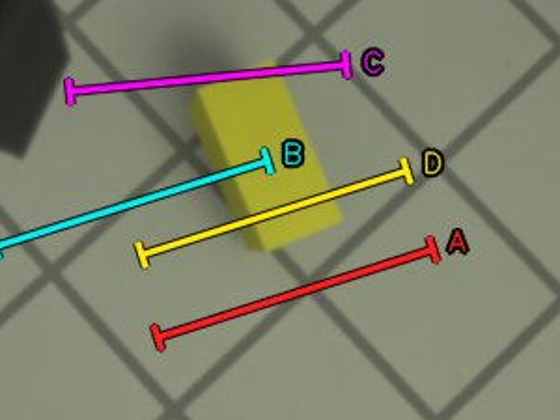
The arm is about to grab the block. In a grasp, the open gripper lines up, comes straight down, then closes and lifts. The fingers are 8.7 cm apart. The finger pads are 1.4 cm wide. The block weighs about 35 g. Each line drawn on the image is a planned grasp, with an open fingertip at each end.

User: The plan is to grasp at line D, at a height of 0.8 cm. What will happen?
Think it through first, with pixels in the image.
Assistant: Open fingertips: (141, 254) and (406, 170)
Way in: clear.
The fingers overlap it by 2.5 cm from their tips.
Width at the pads: 2.3 cm
Once gripped, the pads press on it head-on.
Weight: about 35 g
Center of mass: (259, 160), 1.7 cm horizontally from the middle of where it's gripped
The pads can hold that.
Answer: It's held firmly, and lifts cleanly.
